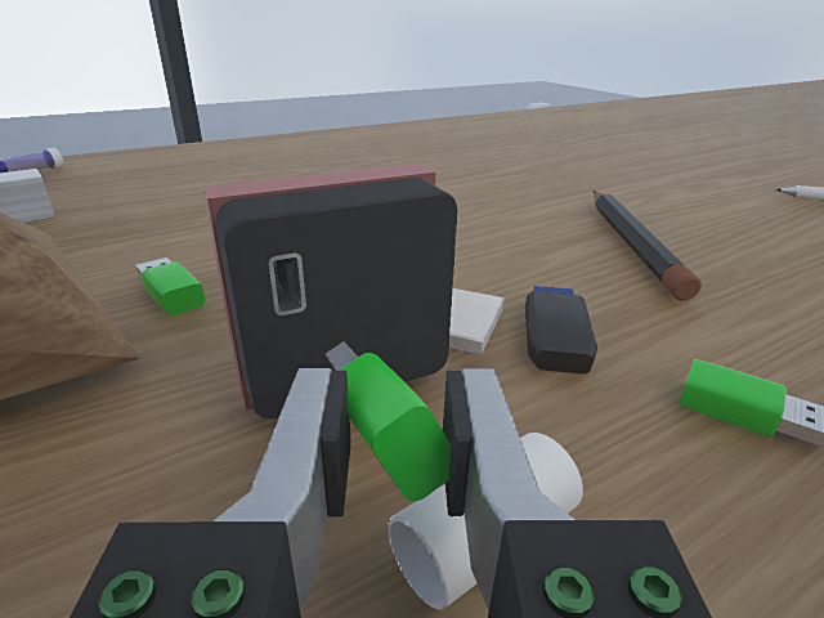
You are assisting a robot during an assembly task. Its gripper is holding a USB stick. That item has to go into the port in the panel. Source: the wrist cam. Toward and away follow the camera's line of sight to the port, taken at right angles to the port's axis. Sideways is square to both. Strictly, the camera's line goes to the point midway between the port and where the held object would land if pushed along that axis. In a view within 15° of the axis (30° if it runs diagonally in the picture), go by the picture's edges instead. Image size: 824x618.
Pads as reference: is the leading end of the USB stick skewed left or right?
Left

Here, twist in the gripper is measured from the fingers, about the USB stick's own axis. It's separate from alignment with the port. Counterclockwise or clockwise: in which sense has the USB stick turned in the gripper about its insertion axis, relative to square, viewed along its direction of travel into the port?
Counterclockwise

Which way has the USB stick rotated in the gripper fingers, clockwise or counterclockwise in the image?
Counterclockwise

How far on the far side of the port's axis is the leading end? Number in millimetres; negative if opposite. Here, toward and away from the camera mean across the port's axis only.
+10.4

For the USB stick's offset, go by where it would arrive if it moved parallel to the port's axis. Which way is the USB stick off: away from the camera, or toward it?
away

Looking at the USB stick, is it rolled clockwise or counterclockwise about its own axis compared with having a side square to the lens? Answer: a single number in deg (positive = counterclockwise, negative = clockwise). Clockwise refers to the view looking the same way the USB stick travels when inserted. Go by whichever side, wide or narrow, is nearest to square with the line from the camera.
-5.8

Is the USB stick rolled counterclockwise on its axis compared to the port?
Yes

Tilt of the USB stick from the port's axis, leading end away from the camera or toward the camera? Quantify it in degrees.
14.2° away

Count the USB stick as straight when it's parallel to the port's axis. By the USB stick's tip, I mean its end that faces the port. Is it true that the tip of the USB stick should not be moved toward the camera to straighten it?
No
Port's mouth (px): (288, 285)
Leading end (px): (349, 370)
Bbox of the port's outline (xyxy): [272, 256, 302, 312]
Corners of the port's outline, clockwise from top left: (272, 260), (297, 256), (302, 307), (279, 312)
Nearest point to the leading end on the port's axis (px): (319, 338)
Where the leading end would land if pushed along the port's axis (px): (314, 315)
